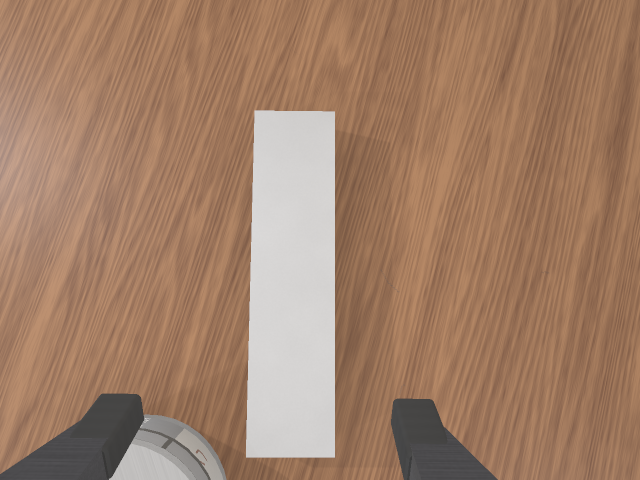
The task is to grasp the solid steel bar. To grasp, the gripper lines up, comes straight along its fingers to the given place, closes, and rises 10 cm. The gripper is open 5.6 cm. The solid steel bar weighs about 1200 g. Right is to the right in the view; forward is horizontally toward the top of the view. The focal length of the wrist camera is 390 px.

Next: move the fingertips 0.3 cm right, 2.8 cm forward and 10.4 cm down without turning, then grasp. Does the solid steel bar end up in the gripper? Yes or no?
Yes

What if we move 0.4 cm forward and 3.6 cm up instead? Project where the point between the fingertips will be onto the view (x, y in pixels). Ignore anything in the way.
(236, 465)

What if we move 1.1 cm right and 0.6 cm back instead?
(315, 436)

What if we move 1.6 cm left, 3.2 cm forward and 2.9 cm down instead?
(230, 271)

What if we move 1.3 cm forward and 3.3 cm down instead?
(281, 332)

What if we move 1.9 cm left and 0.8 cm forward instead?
(183, 372)

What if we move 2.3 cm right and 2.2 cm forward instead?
(367, 311)
